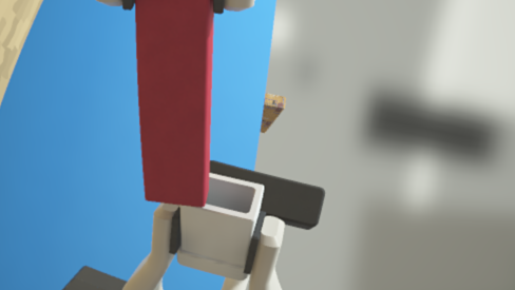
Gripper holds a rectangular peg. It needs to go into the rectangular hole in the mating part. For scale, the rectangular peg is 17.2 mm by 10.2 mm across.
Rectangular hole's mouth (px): x=223, y=193
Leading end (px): x=177, y=193
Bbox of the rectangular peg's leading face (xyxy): [144, 180, 209, 207]
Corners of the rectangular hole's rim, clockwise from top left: x=199, y=174, x=256, y=187, x=249, y=214, x=188, y=199
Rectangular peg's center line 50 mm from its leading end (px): x=175, y=17
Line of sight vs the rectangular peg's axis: 53°
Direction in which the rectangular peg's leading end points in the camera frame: [-0.03, 0.93, 0.37]
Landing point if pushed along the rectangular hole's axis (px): x=177, y=197

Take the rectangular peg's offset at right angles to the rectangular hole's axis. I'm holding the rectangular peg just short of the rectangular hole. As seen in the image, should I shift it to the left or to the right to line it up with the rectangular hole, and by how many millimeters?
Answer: To the right, 13.3 mm

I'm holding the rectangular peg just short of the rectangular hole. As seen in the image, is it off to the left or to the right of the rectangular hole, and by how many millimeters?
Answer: To the left, 13.3 mm

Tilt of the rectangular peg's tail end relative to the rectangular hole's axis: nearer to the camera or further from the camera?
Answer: Further

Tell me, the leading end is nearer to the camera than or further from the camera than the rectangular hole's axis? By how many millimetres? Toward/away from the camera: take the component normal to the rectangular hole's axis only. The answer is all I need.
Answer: Nearer, 2.1 mm

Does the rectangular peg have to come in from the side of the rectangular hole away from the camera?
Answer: No

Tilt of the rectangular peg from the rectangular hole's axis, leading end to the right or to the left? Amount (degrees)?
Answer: Right, 1°

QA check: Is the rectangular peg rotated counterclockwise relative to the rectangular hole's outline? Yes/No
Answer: Yes

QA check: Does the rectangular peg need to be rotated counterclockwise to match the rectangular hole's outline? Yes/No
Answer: No
